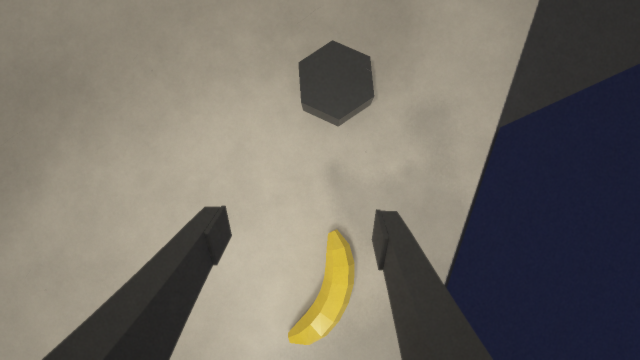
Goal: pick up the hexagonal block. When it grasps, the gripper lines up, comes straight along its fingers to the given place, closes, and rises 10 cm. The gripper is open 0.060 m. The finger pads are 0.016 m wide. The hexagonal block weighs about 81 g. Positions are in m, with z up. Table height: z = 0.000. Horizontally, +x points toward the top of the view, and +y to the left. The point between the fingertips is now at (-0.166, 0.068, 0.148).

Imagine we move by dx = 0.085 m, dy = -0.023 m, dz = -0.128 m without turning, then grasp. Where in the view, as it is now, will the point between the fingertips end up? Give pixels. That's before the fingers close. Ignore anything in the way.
(338, 124)

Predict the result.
The fingers miss it, and close on air.

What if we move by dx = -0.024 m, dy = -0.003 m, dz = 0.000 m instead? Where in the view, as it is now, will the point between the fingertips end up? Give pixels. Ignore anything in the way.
(306, 282)

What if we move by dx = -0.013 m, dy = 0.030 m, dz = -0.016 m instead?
(240, 247)

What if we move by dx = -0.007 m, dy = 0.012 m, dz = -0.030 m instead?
(283, 232)

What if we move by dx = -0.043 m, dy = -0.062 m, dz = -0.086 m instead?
(395, 275)

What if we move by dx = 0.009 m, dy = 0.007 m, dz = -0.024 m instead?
(293, 202)

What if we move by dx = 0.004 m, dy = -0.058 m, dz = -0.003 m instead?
(437, 211)

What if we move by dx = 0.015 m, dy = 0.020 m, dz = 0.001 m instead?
(253, 187)

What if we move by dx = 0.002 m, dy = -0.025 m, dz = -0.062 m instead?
(347, 213)
